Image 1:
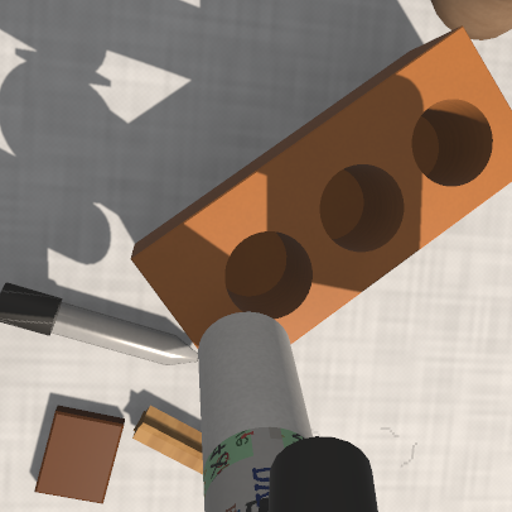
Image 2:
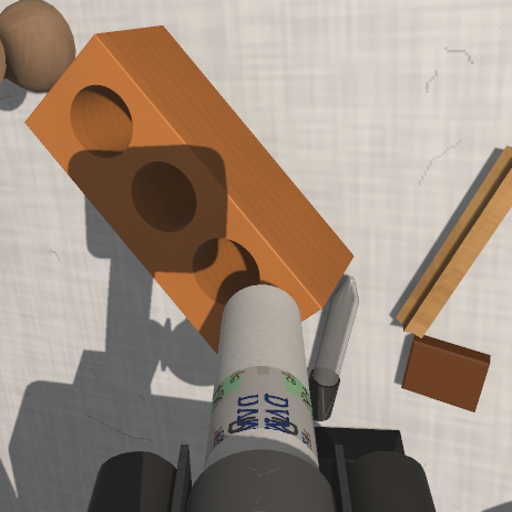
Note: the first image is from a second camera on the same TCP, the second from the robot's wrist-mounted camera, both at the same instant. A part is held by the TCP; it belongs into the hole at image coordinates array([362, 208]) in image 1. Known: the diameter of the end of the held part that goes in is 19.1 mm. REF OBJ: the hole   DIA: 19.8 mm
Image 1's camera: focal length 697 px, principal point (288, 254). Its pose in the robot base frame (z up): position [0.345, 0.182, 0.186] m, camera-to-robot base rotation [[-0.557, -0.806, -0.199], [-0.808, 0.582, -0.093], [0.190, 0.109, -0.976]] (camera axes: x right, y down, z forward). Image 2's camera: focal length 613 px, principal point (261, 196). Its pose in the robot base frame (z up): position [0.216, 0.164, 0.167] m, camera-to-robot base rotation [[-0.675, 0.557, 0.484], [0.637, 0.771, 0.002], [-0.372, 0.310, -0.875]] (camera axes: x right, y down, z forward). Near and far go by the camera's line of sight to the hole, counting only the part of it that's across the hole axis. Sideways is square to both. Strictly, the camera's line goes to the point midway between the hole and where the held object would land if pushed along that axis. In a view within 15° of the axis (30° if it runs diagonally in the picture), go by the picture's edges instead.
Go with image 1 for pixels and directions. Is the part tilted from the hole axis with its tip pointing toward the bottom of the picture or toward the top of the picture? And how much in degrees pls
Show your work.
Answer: Tip at (244, 348)
30 mm back along its center line: (258, 451)
If it were straight, that would be at (267, 391)
The difference has a component of 64.0 px toward the bottom of the picture
At about 5.76 px/mm, that's 64.0 / 5.76 = 11.1 mm
Its tail end leans asin(11.1 / 30) = 22° that way, so its tip points toward the top of the picture
Answer: 22 degrees up

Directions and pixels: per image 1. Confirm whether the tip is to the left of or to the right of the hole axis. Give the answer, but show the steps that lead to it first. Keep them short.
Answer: Tip at (244, 348), hole at (362, 208)
Gap along the axis ≈ 10.3 mm
Pushed straight in, it lands at (238, 336)
Its miss has a component of 124.0 px to the left
Scale that way ≈ 4.37 px/mm
Offset = 124.0 / 4.37 = 28.4 mm
Answer: left

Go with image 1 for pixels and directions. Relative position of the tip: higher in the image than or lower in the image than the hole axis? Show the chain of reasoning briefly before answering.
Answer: Tip at (244, 348), hole at (362, 208)
Gap along the axis ≈ 10.3 mm
Pushed straight in, it lands at (238, 336)
Its miss has a component of 125.1 px toward the bottom of the picture
Scale that way ≈ 4.43 px/mm
Offset = 125.1 / 4.43 = 28.2 mm
Answer: lower

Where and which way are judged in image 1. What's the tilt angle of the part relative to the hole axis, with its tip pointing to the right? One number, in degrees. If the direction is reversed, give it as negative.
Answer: 2
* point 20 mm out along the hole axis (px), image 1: (392, 213)
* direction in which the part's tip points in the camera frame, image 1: [-0.14, -0.47, 0.87]
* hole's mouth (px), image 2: (163, 197)
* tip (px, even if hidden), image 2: (261, 317)
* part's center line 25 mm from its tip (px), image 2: (261, 378)
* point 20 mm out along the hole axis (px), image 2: (120, 223)
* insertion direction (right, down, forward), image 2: [0.37, -0.31, 0.88]
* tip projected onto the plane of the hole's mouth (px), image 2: (276, 298)

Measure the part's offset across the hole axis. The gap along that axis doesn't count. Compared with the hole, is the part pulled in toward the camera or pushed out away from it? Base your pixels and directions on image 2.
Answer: Pulled in

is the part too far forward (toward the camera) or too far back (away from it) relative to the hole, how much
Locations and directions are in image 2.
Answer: too far forward, 5.6 mm
